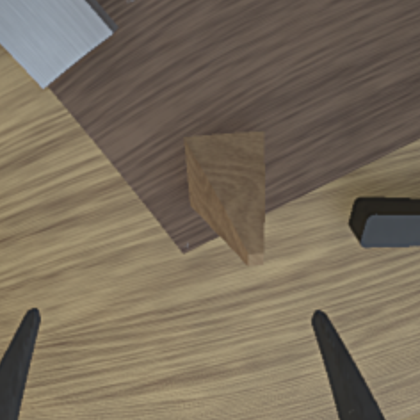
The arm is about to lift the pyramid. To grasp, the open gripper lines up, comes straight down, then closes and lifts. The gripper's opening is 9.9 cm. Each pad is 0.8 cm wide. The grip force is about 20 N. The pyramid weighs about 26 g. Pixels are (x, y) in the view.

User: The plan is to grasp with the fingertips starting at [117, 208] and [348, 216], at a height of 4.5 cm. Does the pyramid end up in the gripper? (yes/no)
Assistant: yes
